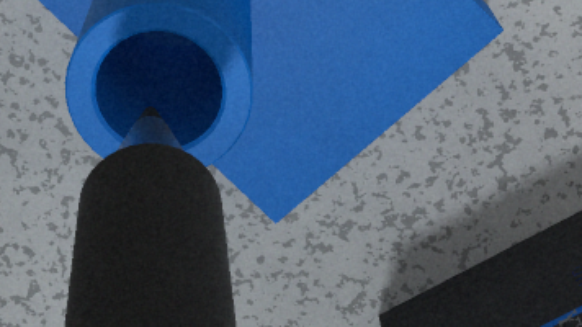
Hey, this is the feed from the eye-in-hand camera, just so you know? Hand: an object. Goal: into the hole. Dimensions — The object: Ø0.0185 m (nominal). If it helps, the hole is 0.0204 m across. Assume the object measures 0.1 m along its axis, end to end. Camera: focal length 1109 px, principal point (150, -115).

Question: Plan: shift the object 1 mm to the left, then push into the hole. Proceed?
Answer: No. That move goes the wrong way. Tilt the object's tail end 5 degrees to the left, pivoting on its leading end. Move the object 1 mm to the right. Then guide it straight in.
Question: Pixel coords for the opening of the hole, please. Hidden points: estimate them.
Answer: (158, 92)
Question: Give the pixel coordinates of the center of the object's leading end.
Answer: (150, 111)
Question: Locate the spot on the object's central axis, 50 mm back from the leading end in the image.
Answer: (150, 318)
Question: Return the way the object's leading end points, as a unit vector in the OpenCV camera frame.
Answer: [0.00, -0.25, 0.97]
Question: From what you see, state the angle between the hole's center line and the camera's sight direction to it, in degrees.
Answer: 25 degrees
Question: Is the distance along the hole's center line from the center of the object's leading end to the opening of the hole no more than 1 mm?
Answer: No
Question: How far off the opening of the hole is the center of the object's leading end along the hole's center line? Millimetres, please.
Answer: 7 mm
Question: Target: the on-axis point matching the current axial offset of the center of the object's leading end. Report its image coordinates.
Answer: (154, 112)
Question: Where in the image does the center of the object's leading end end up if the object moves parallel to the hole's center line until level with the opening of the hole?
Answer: (153, 92)
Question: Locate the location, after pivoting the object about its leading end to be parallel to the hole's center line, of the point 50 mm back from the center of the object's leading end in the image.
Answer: (114, 310)
